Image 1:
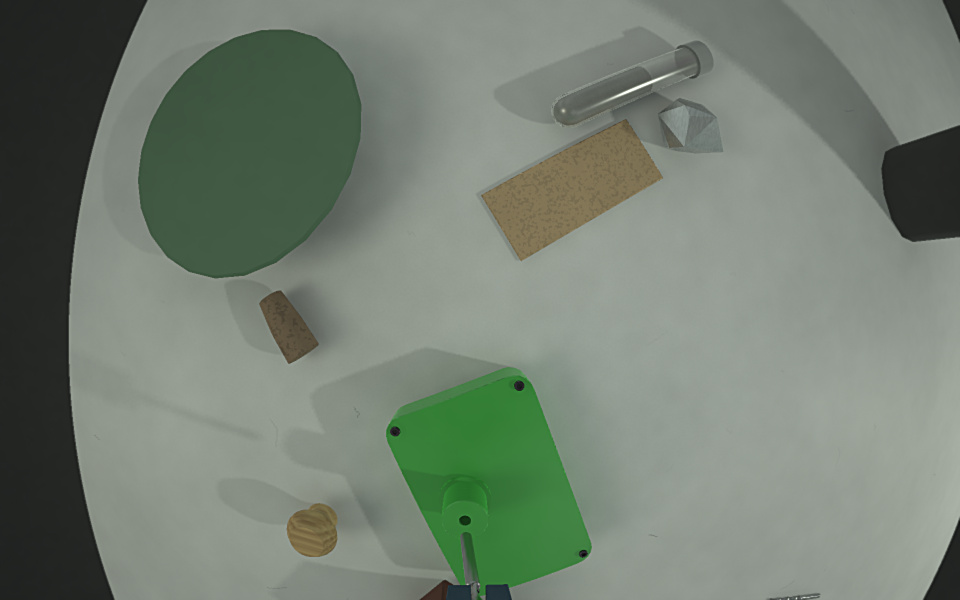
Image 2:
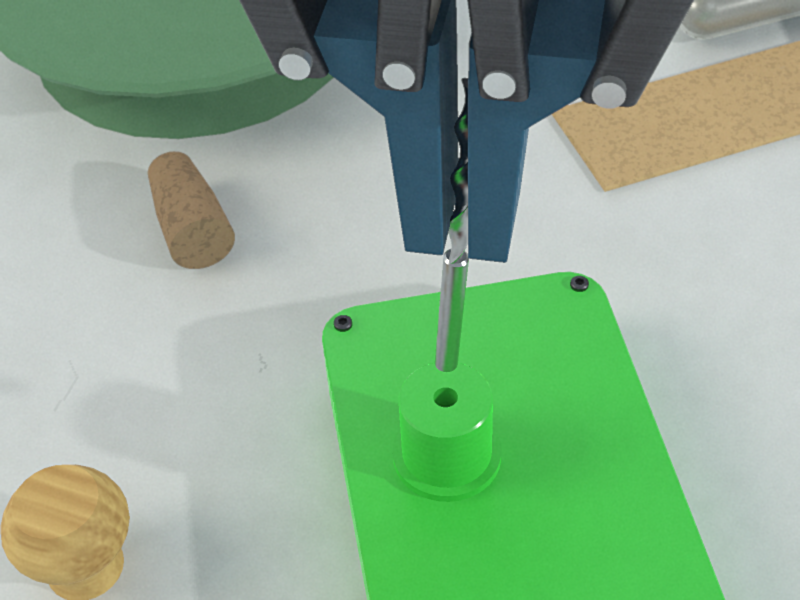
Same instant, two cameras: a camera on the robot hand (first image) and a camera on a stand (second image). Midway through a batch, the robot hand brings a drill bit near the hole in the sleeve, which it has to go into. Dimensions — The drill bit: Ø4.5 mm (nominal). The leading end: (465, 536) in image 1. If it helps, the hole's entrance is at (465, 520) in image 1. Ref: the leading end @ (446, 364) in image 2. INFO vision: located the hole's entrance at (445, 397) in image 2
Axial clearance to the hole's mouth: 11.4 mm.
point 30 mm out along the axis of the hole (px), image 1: (464, 563)
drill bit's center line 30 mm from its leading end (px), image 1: (472, 584)
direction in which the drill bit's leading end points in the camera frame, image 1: [-0.10, -0.01, 0.99]
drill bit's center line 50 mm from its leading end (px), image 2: (463, 178)
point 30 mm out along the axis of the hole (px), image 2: (443, 298)
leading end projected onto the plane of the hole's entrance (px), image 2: (447, 399)
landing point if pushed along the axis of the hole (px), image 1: (465, 521)

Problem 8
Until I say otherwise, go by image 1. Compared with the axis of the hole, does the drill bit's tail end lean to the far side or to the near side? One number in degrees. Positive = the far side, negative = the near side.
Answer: 0

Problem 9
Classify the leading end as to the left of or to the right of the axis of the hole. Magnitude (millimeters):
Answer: right, 0.4 mm
